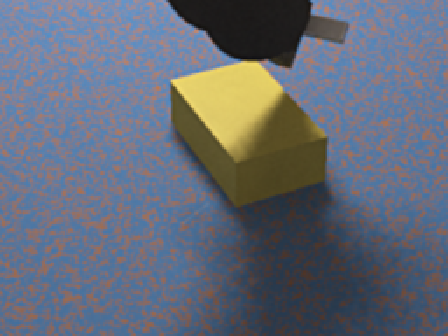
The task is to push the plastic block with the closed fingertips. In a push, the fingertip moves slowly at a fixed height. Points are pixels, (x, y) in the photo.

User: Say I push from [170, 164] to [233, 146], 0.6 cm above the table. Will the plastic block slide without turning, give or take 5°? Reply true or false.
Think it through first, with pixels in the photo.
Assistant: In the photo, it goes mostly right.
The center of mass is at [246, 129]. Projected to the push's height, it's at [246, 142].
The push's line passes through the center of mass.
Pushing right, through the center of mass, slides it with almost no turn.
Answer: true
